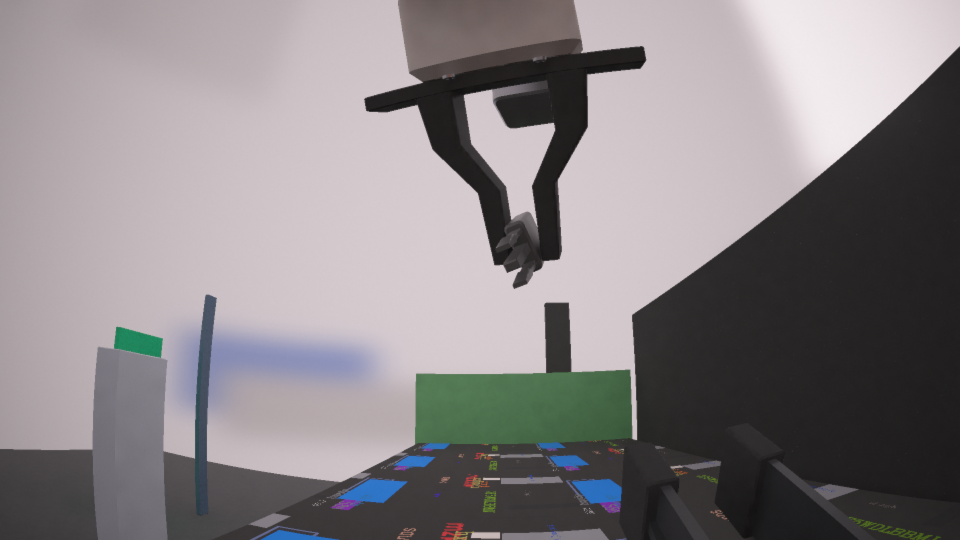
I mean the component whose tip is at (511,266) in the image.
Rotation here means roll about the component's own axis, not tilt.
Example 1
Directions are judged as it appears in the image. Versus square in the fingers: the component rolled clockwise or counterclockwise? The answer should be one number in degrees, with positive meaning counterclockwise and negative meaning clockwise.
17

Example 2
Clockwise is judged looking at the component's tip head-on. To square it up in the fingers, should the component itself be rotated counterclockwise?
No

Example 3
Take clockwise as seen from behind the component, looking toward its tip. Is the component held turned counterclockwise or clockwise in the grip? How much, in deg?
Clockwise, 17°

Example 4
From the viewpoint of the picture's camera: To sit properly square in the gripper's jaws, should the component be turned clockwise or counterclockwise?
Clockwise
